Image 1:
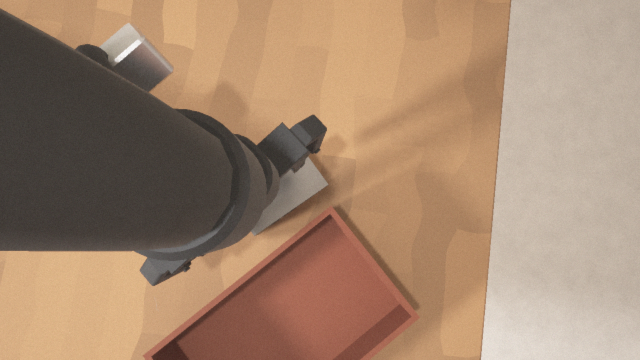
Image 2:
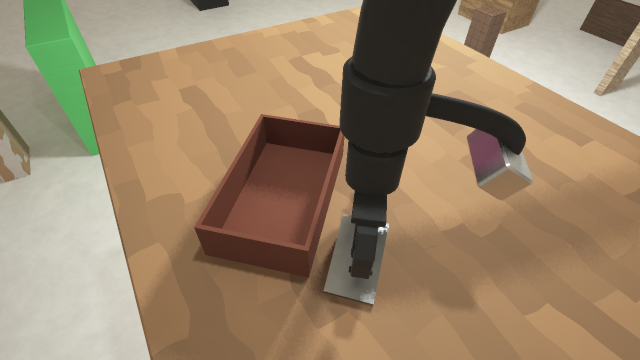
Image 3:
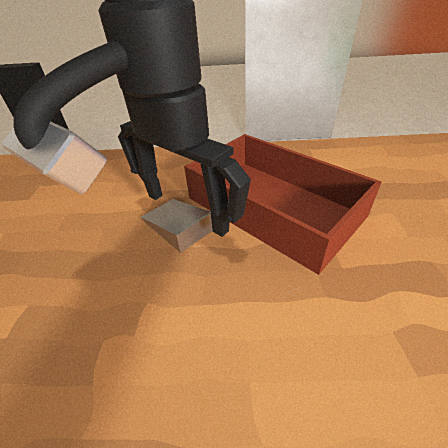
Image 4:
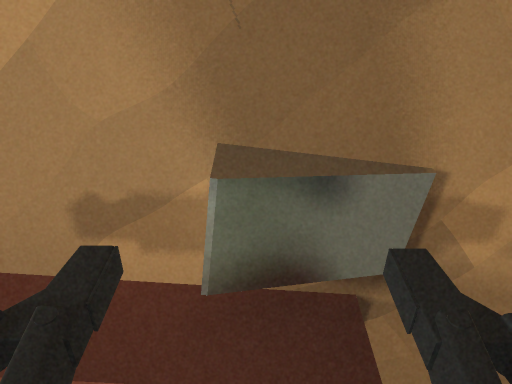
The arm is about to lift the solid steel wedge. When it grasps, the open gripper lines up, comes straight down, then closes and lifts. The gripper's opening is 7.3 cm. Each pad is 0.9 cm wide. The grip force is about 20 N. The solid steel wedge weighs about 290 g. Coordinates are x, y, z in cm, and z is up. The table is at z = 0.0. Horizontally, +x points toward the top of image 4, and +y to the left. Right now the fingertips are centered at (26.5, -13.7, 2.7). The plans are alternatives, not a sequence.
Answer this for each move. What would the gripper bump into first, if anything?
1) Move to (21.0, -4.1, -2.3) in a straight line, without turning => The solid steel wedge
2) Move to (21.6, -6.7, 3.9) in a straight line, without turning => The tray
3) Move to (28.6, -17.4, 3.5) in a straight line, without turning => Nothing
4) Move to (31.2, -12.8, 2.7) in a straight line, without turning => Nothing
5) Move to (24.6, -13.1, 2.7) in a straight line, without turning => Nothing
